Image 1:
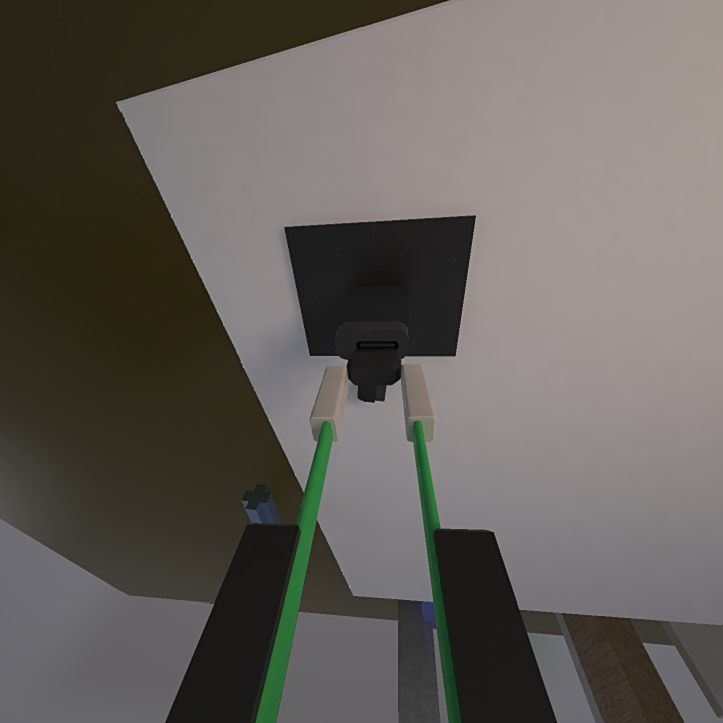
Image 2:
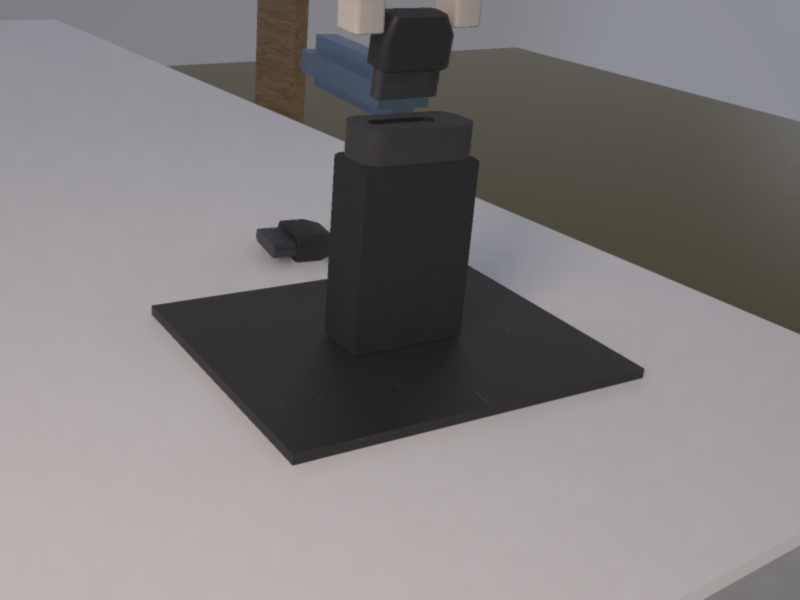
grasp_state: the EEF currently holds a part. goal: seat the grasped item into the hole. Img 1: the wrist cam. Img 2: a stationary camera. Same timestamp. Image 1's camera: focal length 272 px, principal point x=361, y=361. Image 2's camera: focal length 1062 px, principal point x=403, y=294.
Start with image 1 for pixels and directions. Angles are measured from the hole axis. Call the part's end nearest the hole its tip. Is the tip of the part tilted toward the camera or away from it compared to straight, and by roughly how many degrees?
Away from the camera, 8.9°

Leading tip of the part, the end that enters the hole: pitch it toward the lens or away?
Toward the lens
